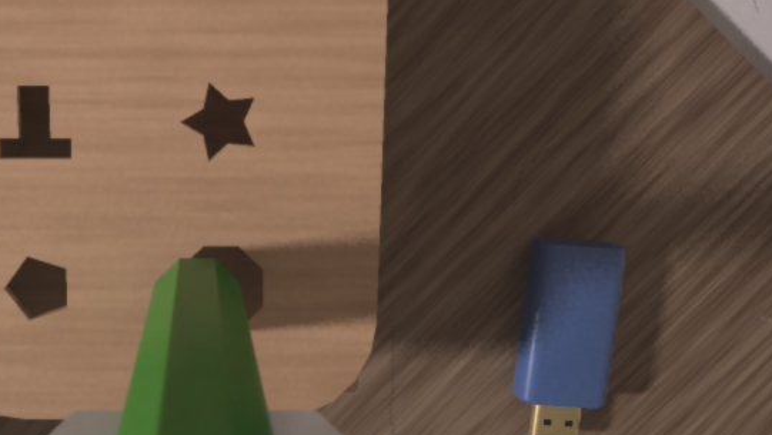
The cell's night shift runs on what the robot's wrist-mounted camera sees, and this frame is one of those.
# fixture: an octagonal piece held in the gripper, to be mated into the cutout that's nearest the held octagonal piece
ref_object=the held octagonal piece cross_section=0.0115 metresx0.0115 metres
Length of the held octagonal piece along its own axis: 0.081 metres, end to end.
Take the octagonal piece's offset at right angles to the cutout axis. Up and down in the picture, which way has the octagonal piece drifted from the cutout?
Down
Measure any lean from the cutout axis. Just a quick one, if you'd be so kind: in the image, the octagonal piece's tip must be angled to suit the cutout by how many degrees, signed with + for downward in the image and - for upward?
-2°
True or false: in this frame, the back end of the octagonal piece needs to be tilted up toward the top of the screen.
False
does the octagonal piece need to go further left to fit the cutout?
no
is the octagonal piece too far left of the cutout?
yes
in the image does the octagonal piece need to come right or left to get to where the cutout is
right
